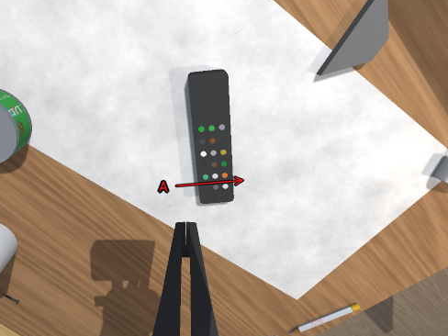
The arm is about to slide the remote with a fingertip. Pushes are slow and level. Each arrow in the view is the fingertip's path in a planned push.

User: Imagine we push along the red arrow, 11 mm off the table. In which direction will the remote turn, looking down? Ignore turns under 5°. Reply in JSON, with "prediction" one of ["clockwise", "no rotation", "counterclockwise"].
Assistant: {"prediction": "counterclockwise"}
